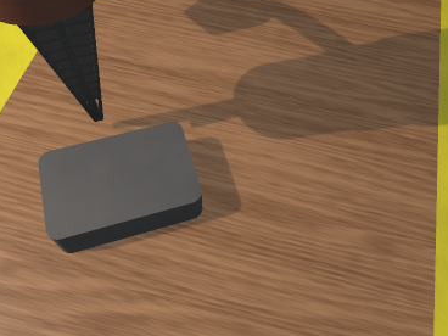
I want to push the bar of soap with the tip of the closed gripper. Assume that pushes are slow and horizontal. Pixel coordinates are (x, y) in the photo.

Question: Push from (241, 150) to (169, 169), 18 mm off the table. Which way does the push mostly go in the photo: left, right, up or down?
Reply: left

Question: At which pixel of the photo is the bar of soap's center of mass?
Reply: (122, 185)

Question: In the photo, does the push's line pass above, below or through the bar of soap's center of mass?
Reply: Through it

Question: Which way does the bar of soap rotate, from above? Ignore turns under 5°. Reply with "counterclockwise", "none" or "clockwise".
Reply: none
